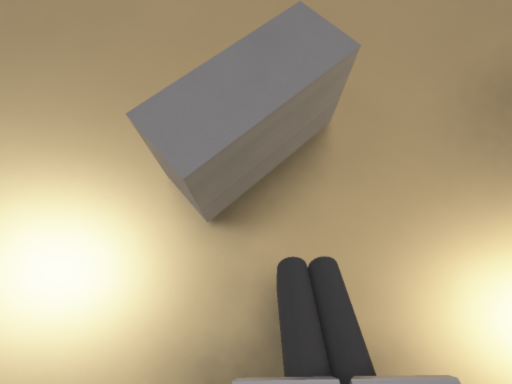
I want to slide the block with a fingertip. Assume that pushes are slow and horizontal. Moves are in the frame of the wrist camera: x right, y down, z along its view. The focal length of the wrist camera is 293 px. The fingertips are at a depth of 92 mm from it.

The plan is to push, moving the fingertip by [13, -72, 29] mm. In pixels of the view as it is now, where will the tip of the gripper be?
[324, 80]

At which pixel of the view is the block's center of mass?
[250, 118]

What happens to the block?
It slides, and turns counterclockwise by about 15° (seen from above).

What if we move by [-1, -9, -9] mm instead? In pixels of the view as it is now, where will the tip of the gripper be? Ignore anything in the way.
[307, 251]

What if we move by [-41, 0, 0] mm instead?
[175, 272]

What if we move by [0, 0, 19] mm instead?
[297, 259]

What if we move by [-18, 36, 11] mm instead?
[250, 365]
